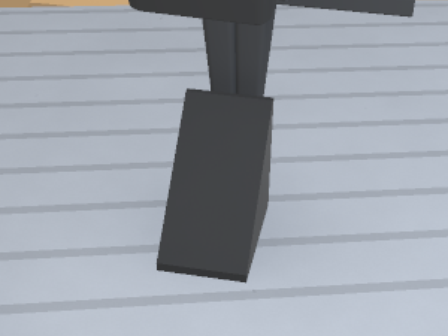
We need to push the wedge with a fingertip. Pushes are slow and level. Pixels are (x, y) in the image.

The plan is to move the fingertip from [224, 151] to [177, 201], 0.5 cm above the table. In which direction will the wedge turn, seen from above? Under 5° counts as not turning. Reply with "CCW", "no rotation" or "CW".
CCW
